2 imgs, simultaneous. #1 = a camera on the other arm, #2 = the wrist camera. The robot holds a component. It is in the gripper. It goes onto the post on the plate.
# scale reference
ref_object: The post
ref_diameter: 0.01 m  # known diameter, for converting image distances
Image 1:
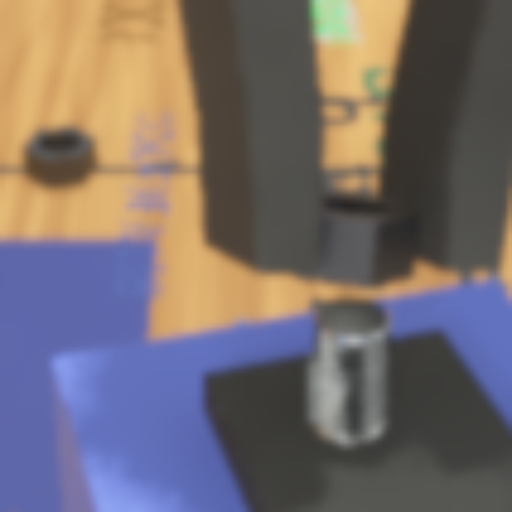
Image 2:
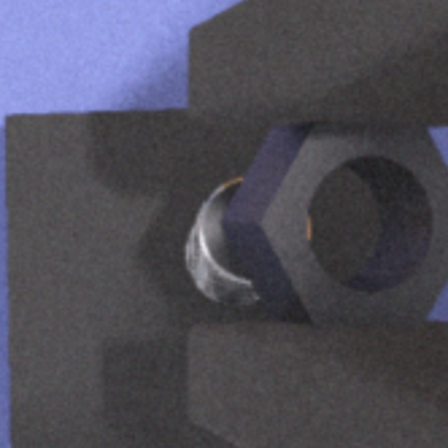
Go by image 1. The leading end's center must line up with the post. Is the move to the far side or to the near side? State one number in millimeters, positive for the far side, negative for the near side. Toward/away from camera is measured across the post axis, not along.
-4.8

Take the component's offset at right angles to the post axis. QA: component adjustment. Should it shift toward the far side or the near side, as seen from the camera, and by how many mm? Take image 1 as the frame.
Near side, 4.8 mm

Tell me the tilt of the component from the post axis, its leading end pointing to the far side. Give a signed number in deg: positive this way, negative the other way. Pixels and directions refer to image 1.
-20

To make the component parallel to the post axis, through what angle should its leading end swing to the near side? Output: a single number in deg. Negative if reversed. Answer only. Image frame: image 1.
-20

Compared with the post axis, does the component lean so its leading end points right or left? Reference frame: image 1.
left

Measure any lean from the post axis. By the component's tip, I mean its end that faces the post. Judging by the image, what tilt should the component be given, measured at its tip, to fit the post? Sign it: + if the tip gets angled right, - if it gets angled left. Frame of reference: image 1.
3°

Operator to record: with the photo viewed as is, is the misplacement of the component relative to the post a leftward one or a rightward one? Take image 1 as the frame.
Leftward

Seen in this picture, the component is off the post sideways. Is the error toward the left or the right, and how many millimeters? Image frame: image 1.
Toward the left, 1.6 mm
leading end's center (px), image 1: (342, 270)
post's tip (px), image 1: (352, 317)
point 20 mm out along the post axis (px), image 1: (359, 179)
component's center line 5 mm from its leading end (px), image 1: (345, 232)
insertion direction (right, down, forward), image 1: [-0.02, 0.88, 0.48]
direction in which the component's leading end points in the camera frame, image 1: [-0.09, 0.98, 0.16]
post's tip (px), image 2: (254, 229)
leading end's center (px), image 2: (320, 223)
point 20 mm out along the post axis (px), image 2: (286, 184)
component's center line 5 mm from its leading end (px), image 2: (349, 223)
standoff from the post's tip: 3.7 mm
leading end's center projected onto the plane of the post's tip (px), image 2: (314, 231)
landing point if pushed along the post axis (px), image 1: (341, 294)
